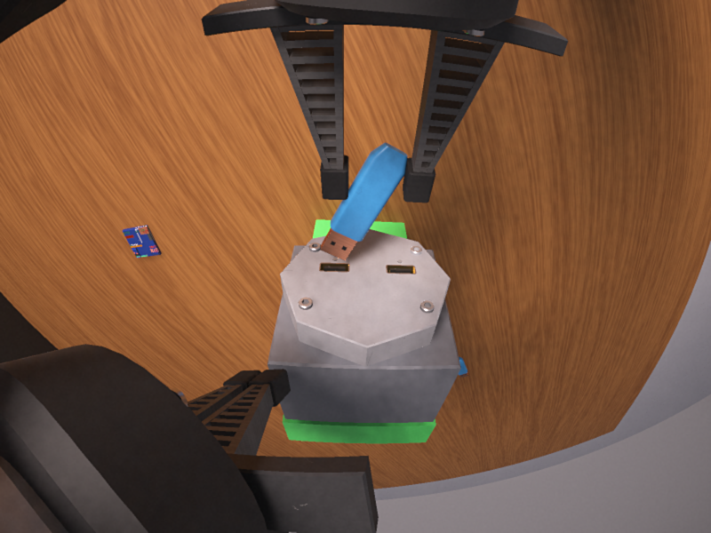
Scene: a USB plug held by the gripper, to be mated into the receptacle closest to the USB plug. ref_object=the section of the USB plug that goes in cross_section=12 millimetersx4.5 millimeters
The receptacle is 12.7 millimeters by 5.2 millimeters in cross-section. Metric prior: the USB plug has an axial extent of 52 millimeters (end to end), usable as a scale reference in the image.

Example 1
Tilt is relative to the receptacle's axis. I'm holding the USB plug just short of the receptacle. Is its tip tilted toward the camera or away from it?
Toward the camera.
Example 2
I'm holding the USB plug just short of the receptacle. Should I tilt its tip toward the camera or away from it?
Away from the camera.
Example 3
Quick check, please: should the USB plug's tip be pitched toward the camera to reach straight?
No
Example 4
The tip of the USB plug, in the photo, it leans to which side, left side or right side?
left
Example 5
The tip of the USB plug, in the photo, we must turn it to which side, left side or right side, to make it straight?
right
